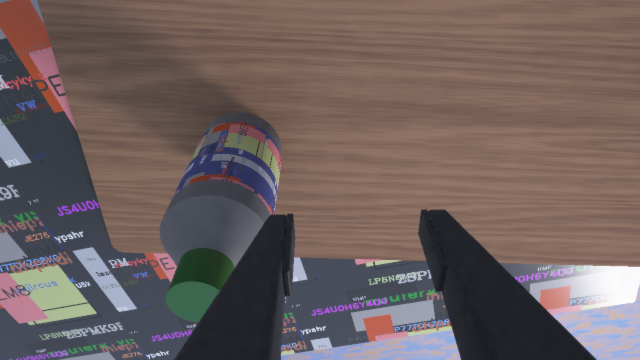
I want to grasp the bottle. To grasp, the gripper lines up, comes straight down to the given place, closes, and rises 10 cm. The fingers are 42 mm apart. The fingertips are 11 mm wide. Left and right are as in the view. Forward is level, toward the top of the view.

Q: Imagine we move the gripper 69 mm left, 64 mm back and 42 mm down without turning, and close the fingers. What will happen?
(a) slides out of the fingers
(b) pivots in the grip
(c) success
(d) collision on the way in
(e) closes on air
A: c

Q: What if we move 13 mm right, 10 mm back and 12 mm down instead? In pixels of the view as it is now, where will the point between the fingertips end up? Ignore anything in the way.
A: (387, 223)

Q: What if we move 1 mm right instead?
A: (360, 223)

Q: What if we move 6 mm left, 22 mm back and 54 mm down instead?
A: (331, 186)

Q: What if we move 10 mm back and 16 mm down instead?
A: (352, 216)

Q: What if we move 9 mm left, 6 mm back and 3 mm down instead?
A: (329, 231)

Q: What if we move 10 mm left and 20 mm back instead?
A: (325, 266)

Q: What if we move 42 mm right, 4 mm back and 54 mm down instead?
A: (440, 153)

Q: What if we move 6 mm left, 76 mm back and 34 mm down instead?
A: (332, 297)
